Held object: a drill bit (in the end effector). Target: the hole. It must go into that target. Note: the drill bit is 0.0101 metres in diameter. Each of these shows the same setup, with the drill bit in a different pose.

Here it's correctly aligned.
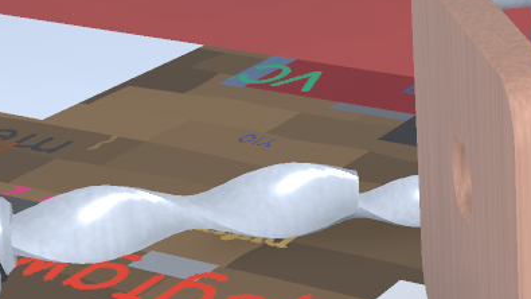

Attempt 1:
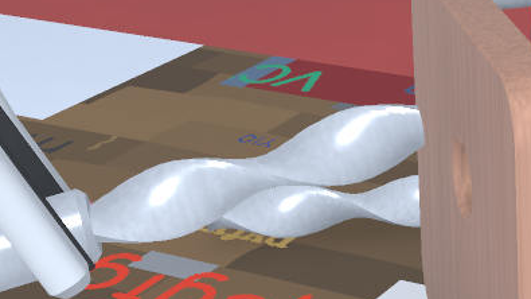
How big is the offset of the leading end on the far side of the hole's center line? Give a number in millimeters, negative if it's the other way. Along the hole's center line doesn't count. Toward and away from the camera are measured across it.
-2.9

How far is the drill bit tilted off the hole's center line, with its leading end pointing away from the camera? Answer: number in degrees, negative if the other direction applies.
-4

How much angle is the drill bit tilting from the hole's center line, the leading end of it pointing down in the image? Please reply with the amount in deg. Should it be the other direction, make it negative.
-10

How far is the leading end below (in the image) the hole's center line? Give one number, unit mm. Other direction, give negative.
-7.9
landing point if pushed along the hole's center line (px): [459, 121]
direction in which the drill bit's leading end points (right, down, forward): [0.94, -0.27, 0.21]
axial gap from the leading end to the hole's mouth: 5.6 mm

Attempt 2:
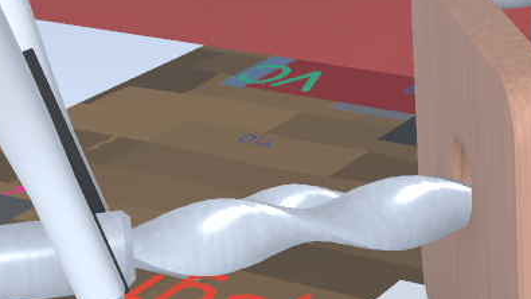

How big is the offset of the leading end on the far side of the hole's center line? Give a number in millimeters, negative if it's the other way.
-1.8

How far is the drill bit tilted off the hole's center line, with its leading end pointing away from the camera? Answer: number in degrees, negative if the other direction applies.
0

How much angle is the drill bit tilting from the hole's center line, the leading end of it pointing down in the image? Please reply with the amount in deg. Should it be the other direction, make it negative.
0

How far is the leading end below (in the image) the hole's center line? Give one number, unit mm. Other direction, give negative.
+3.7
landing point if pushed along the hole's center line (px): [467, 204]
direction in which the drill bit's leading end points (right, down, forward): [0.96, -0.09, 0.26]
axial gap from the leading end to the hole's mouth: 0.2 mm

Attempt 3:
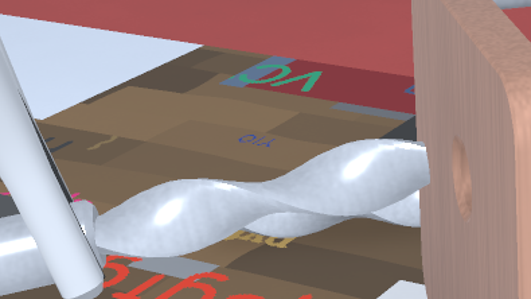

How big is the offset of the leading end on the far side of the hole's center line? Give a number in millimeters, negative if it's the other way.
-1.0

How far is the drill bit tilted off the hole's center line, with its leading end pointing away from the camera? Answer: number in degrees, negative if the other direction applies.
-7

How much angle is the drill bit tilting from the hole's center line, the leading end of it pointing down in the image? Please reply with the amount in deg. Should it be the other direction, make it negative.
-5

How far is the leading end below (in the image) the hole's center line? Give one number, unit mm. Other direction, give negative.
-2.7
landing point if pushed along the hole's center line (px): [460, 158]
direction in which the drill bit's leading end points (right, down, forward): [0.97, -0.20, 0.15]
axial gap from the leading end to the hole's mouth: 4.9 mm

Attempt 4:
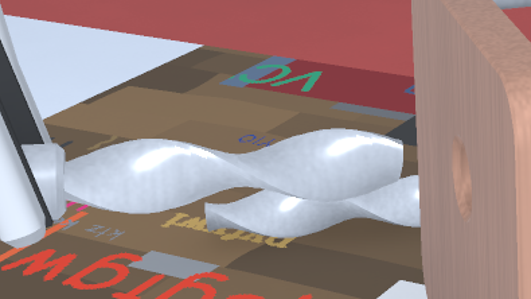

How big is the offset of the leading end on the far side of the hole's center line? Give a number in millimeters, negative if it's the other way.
+2.8

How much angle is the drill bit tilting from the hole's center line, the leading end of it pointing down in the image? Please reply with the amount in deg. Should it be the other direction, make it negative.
+3

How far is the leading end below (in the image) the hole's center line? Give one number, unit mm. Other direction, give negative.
-3.5
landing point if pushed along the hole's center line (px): [455, 154]
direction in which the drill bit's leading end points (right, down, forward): [0.97, -0.03, 0.25]
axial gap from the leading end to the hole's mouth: 8.2 mm

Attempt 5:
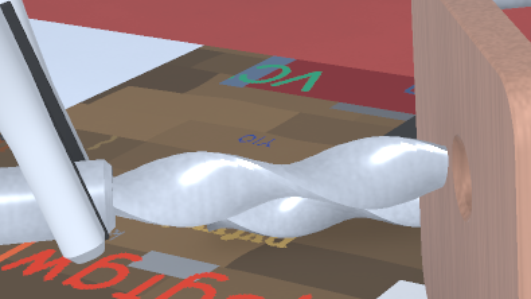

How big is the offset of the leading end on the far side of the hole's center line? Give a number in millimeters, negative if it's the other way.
+1.9

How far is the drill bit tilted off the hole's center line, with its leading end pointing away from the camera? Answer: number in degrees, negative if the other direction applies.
-1

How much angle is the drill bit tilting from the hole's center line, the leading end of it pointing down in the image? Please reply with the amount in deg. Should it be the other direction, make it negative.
+2

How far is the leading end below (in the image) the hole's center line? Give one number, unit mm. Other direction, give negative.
-1.9
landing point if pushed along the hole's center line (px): [457, 165]
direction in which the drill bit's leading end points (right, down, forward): [0.97, -0.06, 0.24]
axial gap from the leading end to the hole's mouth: 2.1 mm

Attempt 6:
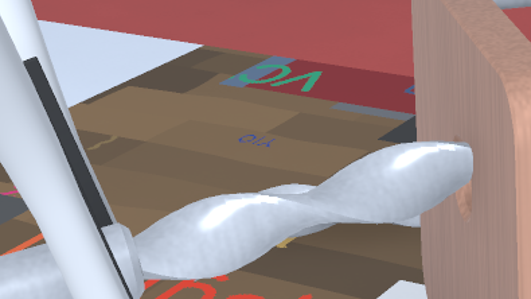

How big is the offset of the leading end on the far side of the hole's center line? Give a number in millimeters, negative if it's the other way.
-6.5

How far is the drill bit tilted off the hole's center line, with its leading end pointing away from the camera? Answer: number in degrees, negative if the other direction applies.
+4

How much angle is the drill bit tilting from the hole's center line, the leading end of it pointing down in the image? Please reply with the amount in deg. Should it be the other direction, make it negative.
-9

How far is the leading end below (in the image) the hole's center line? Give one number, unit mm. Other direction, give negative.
-2.0
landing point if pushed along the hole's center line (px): [469, 163]
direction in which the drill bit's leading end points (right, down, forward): [0.91, -0.23, 0.34]
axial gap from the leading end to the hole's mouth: 0.5 mm

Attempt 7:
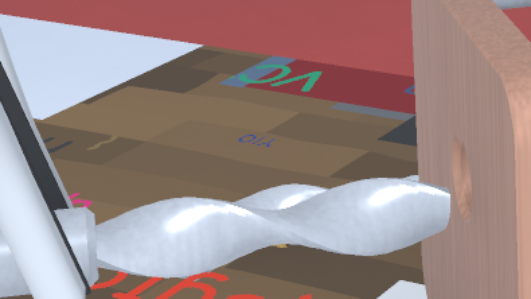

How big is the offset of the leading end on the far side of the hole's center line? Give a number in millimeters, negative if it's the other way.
-9.0

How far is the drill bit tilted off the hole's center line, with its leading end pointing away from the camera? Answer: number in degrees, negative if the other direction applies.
0

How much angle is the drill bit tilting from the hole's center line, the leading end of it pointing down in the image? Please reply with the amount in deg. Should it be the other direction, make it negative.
+1

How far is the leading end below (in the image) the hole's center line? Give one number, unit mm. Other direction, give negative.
+3.9
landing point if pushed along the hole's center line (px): [478, 204]
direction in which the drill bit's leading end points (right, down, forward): [0.96, -0.06, 0.26]
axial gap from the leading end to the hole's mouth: 4.6 mm
